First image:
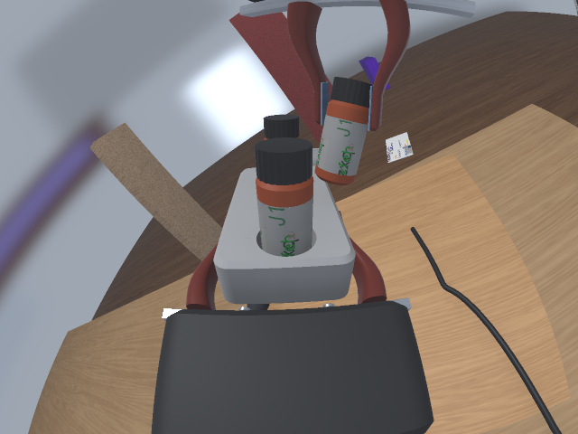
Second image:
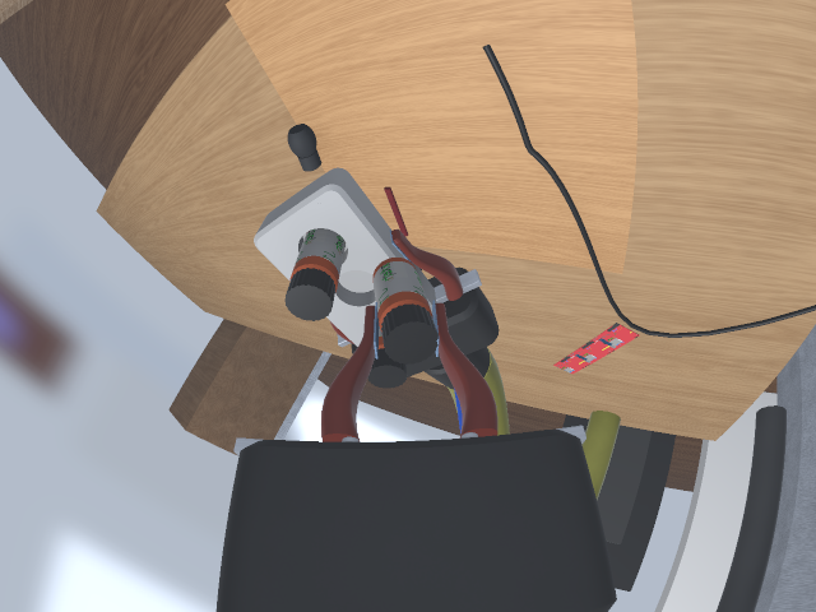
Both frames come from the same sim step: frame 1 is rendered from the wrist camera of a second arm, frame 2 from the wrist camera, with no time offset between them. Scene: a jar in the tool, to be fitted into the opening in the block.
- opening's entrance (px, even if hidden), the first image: (284, 202)
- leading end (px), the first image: (333, 178)
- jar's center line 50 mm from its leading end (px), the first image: (353, 90)
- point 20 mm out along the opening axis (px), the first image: (283, 169)
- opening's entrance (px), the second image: (357, 289)
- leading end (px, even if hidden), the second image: (394, 275)
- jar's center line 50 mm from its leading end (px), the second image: (410, 336)
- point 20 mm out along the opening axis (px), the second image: (354, 313)
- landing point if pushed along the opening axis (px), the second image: (394, 262)
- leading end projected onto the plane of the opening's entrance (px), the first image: (332, 197)
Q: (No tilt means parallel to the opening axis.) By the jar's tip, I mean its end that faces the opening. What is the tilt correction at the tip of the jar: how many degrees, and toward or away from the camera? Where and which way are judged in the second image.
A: 9° toward the camera
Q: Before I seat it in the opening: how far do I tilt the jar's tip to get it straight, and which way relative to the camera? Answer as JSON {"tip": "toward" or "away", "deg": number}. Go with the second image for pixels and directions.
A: {"tip": "toward", "deg": 9}
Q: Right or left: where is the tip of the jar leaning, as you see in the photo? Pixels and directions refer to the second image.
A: left
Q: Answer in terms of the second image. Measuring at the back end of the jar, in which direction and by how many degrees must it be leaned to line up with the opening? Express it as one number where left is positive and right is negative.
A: +6°
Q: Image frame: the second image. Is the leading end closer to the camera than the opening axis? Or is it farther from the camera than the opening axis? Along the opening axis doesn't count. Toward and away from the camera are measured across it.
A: closer
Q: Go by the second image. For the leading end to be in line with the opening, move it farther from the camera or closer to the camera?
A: farther
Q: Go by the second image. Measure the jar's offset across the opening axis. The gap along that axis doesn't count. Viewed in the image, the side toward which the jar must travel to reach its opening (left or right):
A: Left
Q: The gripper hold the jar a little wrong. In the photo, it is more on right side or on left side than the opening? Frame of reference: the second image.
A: Right side
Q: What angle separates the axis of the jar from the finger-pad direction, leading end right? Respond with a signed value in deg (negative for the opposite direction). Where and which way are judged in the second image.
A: -7
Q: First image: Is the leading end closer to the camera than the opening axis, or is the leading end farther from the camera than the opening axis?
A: farther
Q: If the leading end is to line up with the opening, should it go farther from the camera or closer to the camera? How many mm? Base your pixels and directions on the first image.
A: closer, 8 mm
